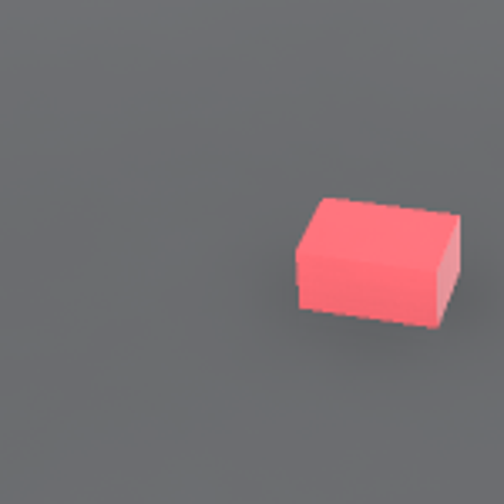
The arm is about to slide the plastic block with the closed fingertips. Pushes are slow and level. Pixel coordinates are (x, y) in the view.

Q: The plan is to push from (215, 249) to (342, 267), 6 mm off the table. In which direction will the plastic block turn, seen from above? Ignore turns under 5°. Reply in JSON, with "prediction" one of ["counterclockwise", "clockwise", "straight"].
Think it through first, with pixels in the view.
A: In the view, it goes mostly right.
The center of mass is at (379, 261). Projected to the push's height, it's at (380, 273).
The push's line passes through the center of mass.
Pushing right, through the center of mass, slides it with almost no turn.
Answer: {"prediction": "straight"}
